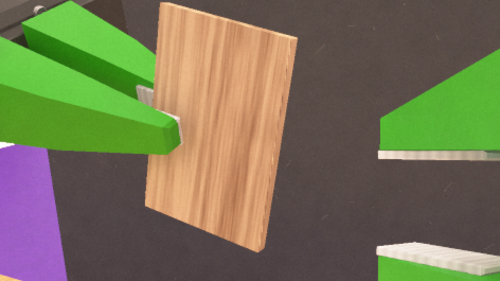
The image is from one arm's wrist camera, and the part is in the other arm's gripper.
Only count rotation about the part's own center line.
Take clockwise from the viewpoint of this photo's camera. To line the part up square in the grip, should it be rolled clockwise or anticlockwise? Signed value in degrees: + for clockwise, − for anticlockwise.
-19
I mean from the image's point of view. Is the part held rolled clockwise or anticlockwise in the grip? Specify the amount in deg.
clockwise, 19°
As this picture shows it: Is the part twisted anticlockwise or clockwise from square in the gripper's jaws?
clockwise
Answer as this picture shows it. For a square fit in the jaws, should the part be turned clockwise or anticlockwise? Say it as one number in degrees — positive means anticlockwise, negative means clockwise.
+19
